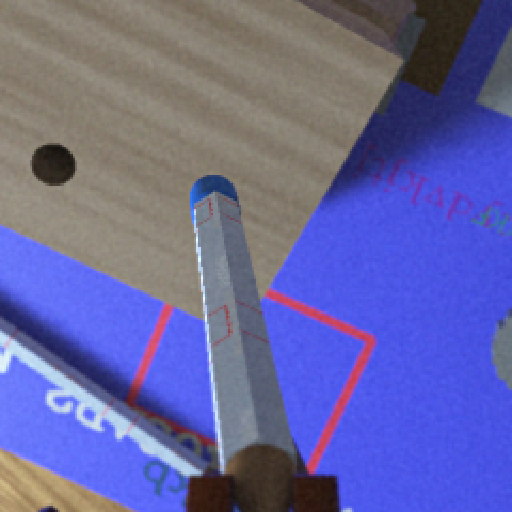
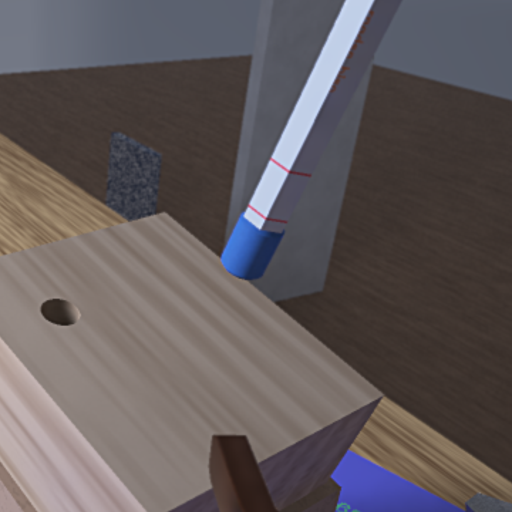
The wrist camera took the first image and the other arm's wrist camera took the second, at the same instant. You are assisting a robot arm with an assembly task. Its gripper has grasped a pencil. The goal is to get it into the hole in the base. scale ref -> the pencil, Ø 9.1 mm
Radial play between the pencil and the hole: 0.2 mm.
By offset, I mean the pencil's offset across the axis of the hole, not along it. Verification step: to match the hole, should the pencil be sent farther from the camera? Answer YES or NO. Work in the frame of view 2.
YES
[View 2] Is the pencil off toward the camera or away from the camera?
toward the camera
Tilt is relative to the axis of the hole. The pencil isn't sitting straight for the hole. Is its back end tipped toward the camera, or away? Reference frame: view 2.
Away
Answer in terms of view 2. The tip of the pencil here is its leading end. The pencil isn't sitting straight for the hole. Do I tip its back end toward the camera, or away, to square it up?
Toward
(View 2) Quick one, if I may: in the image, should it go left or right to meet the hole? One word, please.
left
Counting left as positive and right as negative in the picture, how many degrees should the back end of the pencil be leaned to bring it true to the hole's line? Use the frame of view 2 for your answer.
3.0°
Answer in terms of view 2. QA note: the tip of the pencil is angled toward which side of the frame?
Left
